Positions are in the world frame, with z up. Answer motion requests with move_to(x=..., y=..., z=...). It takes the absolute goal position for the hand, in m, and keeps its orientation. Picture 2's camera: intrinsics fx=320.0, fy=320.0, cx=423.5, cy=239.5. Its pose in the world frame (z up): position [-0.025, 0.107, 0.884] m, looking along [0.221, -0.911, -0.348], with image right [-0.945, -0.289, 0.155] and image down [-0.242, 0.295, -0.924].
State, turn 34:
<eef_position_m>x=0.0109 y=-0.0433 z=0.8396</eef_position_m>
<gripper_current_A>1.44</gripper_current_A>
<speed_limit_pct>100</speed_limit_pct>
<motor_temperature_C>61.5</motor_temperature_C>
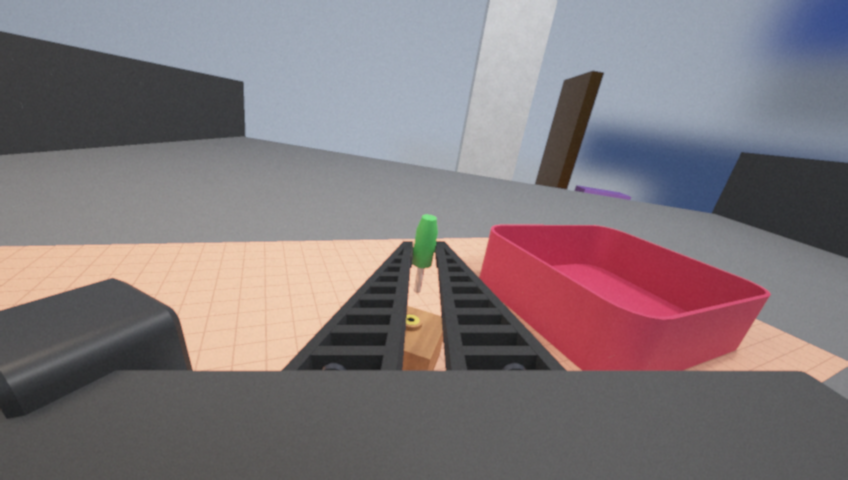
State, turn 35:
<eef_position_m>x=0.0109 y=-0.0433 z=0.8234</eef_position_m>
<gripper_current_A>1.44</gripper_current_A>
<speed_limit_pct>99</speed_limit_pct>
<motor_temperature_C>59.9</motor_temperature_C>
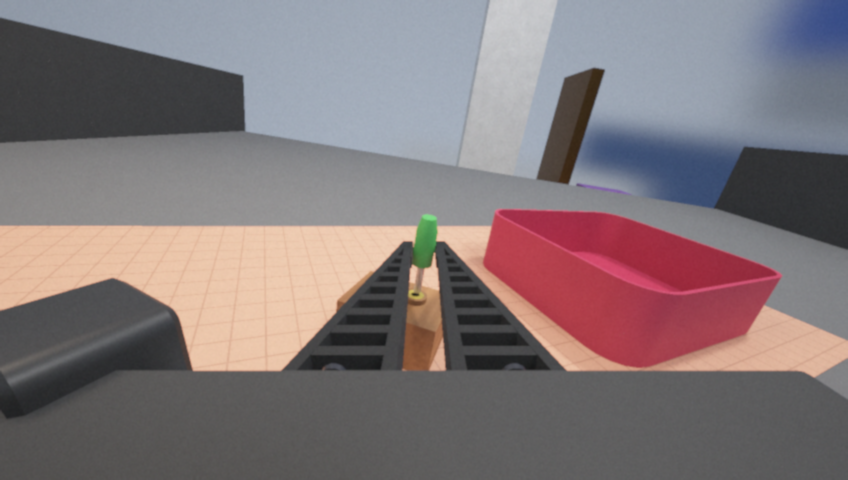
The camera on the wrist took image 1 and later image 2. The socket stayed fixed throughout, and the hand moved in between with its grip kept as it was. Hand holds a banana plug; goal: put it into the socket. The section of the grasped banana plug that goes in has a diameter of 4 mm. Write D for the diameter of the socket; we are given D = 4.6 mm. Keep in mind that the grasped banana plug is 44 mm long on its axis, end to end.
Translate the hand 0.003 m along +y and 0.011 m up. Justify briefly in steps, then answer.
Now at x=0.0109 y=-0.0433 z=0.8234
Move by x=0.0000 y=0.0030 z=0.0110
x: 0.0109 + 0.0000 = 0.0109
y: -0.0433 + 0.0030 = -0.0403
z: 0.8234 + 0.0110 = 0.8344
Answer: move_to(x=0.0109, y=-0.0403, z=0.8344)
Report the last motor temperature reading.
59.9 C
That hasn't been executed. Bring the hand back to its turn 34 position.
move_to(x=0.0109, y=-0.0433, z=0.8396)
